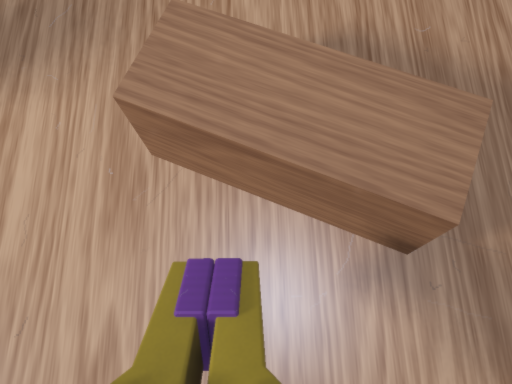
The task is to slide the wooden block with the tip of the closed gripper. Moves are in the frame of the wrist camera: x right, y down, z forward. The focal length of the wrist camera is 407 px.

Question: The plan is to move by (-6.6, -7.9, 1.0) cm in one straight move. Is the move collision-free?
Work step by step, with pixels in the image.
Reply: Path of the gripper's tip: (217, 286) to (8, 24)
Height above the table: 4.2 cm to 6.1 cm
Nothing is in the way.
Answer: Yes.

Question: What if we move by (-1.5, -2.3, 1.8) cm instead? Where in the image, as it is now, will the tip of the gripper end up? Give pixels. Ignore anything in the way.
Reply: (177, 205)

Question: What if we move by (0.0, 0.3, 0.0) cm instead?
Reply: (217, 297)
